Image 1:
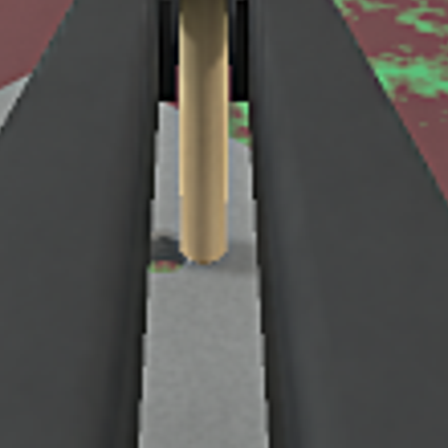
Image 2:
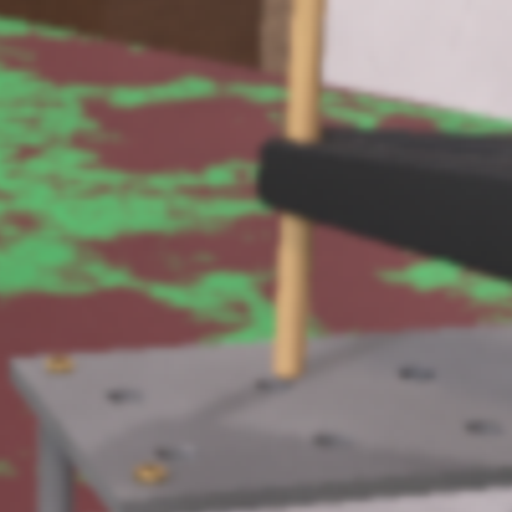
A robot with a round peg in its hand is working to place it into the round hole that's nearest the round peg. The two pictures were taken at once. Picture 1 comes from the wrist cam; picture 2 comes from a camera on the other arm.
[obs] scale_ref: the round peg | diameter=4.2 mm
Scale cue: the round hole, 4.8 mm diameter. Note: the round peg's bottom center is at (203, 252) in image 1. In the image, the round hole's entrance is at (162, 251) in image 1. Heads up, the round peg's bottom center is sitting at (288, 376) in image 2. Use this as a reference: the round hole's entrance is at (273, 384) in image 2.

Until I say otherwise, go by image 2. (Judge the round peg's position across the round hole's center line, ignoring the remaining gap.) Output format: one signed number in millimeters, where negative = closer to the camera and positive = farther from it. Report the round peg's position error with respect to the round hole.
3
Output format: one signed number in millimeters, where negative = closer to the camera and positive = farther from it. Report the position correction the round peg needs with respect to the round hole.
-3
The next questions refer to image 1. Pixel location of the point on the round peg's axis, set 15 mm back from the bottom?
(203, 98)
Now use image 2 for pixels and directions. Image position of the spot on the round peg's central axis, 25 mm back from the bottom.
(299, 196)
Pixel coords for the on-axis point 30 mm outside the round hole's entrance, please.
(286, 166)
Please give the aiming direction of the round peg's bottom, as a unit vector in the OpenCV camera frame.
[-0.02, 0.96, 0.30]
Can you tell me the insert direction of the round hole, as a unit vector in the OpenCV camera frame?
[-0.02, 0.96, 0.30]
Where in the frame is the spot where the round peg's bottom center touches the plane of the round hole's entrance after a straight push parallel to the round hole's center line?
(288, 377)
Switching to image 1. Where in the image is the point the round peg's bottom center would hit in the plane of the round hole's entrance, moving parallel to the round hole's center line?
(203, 253)
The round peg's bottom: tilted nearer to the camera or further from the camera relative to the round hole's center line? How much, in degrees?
0 degrees
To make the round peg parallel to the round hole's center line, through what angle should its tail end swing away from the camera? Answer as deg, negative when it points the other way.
0
